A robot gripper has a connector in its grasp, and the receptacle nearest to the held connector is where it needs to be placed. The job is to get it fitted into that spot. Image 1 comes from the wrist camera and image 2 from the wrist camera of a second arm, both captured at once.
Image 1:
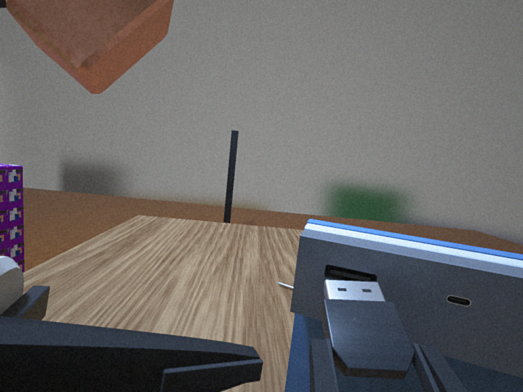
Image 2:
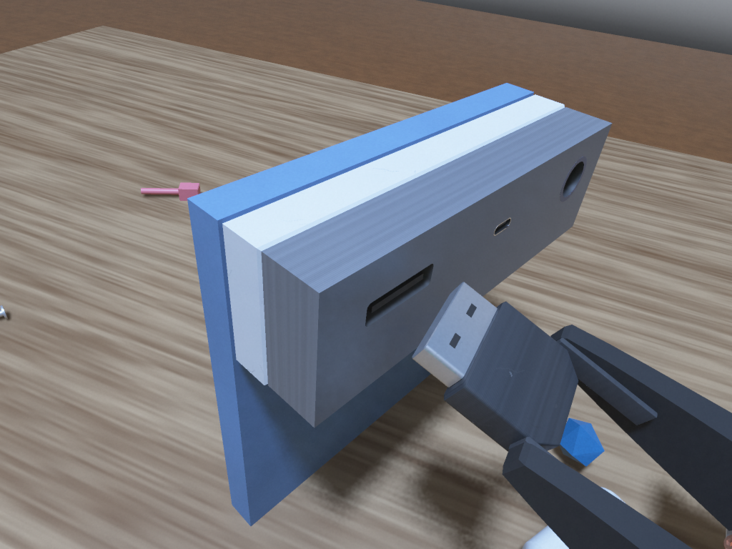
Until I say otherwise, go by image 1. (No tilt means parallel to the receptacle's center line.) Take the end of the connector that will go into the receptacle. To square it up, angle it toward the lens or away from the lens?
Away from the lens
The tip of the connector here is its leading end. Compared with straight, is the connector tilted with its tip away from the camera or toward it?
It's tilted with its tip toward the camera.
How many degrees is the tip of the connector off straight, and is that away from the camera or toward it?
28°, toward the camera
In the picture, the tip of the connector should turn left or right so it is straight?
right
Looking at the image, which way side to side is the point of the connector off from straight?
Left
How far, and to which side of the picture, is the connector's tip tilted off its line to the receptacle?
12° to the left
